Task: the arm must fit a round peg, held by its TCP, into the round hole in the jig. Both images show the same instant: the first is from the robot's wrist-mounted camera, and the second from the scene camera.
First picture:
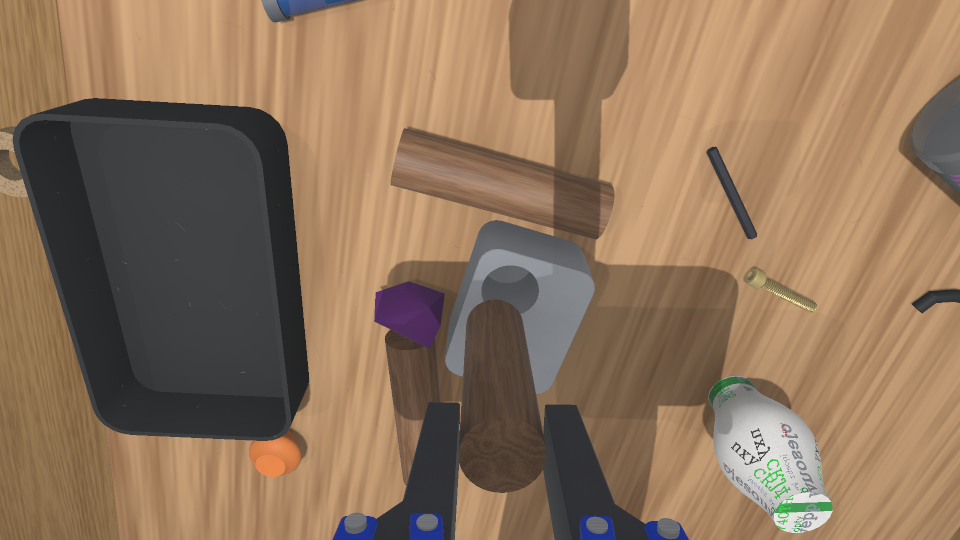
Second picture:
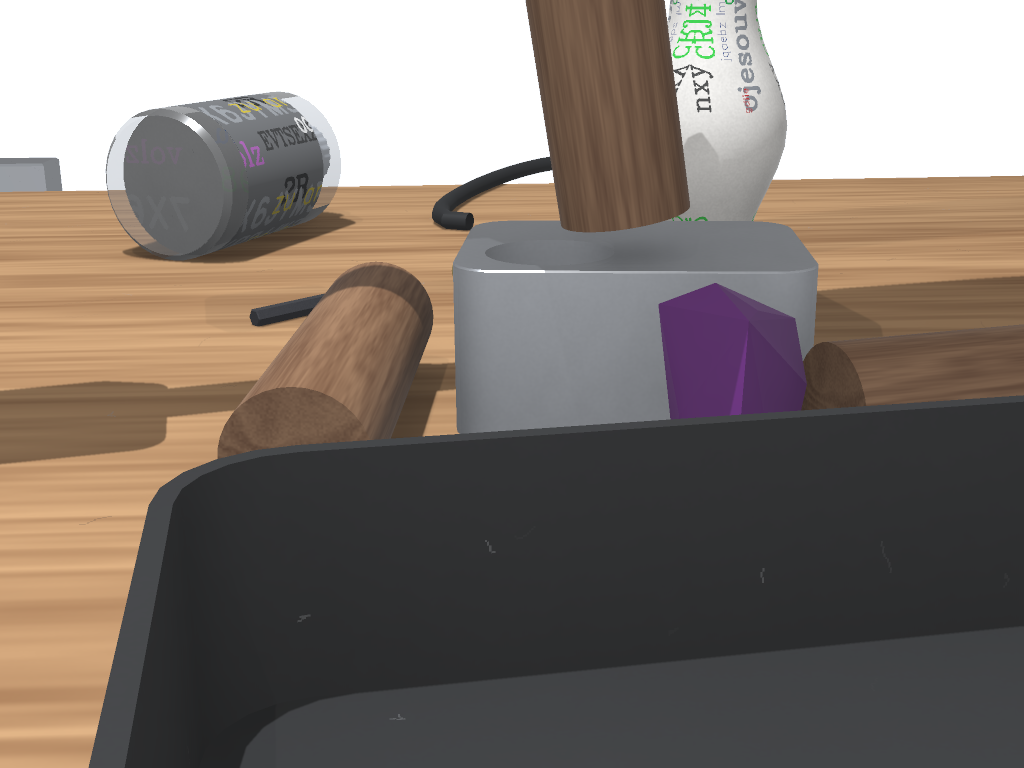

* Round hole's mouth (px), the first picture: (510, 291)
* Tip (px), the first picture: (494, 326)
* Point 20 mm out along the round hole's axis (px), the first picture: (512, 313)
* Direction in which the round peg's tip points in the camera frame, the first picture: [0.00, -0.30, 0.96]
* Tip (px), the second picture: (625, 214)
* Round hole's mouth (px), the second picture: (549, 252)
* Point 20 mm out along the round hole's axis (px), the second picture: (549, 152)
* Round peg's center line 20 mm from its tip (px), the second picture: (610, 113)
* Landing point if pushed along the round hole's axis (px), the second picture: (624, 254)
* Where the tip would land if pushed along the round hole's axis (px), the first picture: (494, 317)

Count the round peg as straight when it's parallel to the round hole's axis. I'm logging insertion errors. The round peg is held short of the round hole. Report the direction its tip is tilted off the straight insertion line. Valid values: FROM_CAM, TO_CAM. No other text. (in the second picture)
FROM_CAM

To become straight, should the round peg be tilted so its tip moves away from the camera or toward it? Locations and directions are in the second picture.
It should be tilted so its tip moves toward the camera.

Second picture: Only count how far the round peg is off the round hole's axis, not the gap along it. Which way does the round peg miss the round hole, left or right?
right

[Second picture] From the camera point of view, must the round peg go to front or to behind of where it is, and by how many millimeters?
To behind, 2.8 mm

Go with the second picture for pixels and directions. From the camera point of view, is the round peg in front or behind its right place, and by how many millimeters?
In front, 2.8 mm
